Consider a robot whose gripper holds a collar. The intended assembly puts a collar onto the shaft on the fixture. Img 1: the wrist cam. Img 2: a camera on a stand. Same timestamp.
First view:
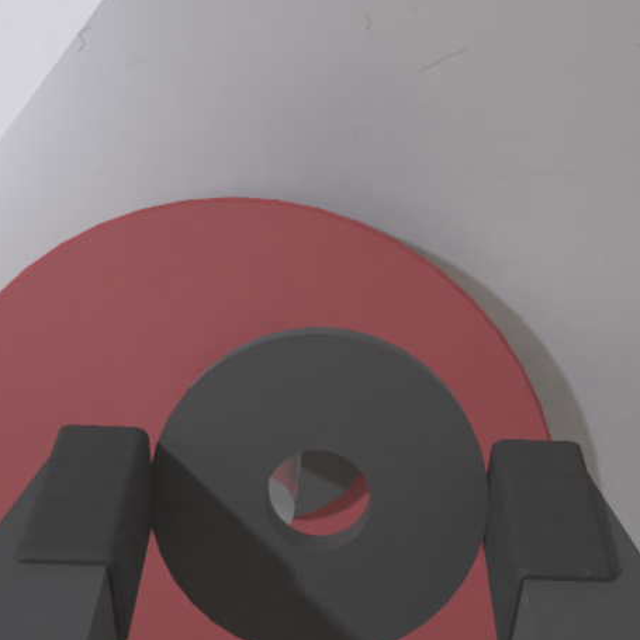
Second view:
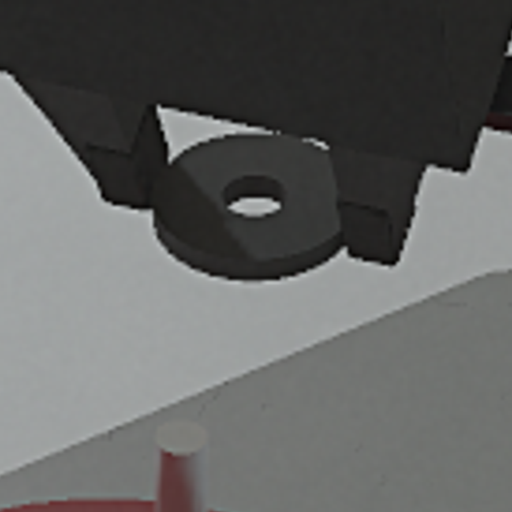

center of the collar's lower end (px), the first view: (319, 487)
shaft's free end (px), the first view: (262, 508)
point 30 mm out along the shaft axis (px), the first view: (242, 593)
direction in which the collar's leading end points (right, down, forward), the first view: [0.03, -0.22, 0.98]
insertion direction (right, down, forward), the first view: [0.01, -0.19, 0.98]
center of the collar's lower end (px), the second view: (255, 217)
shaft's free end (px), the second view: (180, 436)
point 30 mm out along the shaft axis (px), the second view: (179, 284)
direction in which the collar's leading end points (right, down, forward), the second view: [0.01, 0.67, 0.75]
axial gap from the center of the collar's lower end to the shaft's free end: 35.3 mm
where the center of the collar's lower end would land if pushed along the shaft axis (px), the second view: (253, 397)
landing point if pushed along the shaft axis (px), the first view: (323, 412)

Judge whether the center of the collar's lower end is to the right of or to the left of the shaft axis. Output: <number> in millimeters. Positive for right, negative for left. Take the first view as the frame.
8.1

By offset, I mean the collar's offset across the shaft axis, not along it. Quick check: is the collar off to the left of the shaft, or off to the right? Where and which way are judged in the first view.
It's off to the right.

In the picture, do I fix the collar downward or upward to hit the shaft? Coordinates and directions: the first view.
Fix it downward in the picture.

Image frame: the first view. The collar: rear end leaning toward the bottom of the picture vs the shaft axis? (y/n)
yes

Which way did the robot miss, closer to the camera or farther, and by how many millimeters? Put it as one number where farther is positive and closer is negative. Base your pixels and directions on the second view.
+9.9 mm

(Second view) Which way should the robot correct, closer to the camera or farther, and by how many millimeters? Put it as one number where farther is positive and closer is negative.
-9.9 mm
